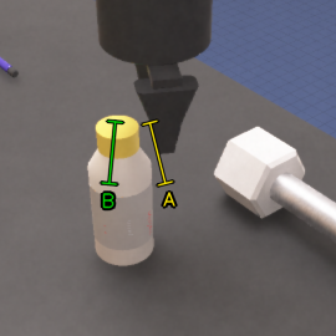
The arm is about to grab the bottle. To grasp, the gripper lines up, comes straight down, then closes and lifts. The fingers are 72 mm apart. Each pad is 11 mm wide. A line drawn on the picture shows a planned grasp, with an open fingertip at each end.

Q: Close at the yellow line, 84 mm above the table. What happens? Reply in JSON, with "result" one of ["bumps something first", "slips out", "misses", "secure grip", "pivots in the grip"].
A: {"result": "misses"}
